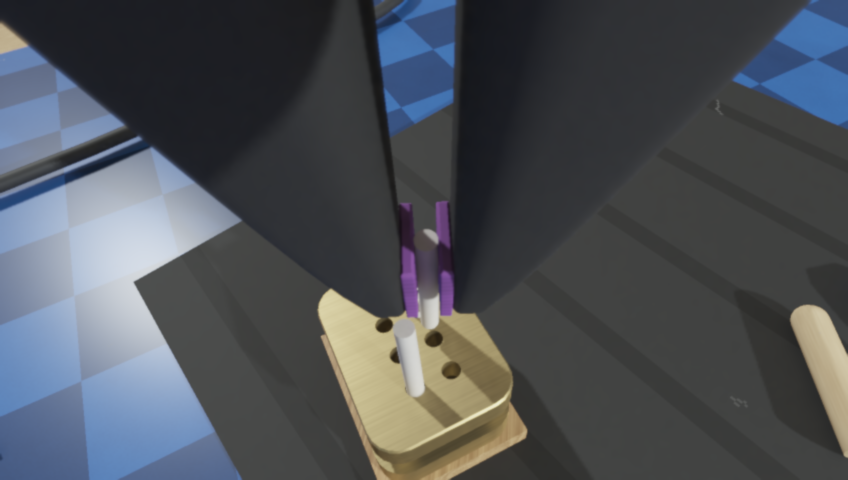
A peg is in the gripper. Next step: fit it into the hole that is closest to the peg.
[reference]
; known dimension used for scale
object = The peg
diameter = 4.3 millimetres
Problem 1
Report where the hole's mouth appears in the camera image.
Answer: [433, 338]
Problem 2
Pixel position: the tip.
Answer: [429, 320]
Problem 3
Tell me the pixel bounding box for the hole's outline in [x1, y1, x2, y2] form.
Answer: [424, 330, 443, 347]
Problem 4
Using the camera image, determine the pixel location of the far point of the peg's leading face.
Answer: [428, 312]
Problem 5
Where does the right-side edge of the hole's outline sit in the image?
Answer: [443, 337]
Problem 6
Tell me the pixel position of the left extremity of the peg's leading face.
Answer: [420, 321]
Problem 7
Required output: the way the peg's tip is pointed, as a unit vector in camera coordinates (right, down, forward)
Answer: [0.02, 0.47, 0.88]
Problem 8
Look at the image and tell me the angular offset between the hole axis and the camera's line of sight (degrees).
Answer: 29.4°
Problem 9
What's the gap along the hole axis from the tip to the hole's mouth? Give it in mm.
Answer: 5 mm
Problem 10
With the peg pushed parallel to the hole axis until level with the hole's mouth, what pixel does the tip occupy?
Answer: [430, 331]
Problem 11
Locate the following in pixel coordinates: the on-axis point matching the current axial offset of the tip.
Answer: [432, 327]
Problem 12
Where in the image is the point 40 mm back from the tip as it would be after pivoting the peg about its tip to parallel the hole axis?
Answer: [416, 206]
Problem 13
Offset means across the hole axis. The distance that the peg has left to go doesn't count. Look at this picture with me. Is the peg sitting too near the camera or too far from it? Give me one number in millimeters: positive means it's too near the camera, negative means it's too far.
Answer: -2 mm
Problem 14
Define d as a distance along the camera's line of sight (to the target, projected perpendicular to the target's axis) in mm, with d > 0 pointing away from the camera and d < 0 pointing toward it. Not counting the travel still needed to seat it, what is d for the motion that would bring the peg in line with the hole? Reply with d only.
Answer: -2
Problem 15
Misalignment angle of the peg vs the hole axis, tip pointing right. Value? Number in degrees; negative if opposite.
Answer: -1.3
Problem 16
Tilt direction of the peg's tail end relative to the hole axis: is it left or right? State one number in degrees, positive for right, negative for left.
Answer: +1.3
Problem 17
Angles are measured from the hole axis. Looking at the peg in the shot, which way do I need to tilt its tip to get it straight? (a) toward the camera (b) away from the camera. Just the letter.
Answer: a
